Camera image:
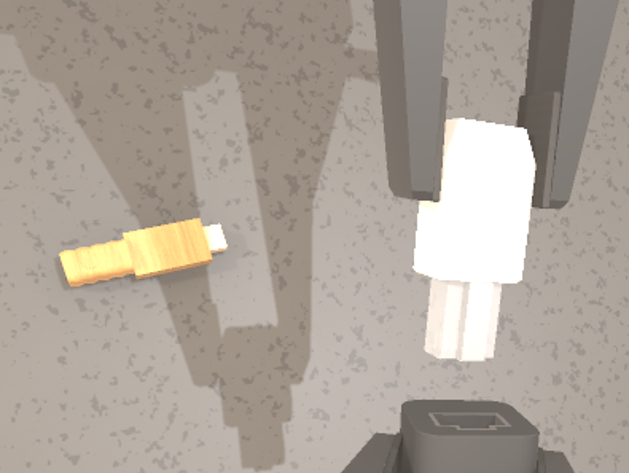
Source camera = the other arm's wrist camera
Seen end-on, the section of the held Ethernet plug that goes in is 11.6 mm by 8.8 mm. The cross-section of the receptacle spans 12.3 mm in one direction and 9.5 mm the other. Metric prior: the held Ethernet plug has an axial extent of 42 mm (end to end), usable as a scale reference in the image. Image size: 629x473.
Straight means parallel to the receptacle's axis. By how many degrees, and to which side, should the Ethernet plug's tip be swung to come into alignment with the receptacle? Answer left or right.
2 degrees, right

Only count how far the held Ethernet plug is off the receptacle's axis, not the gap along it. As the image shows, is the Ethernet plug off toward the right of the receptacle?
No

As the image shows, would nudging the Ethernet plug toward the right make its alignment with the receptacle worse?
No

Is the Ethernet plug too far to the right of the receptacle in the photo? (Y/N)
N

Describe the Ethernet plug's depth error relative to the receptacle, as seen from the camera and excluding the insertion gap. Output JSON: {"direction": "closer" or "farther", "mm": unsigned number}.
{"direction": "farther", "mm": 8.9}
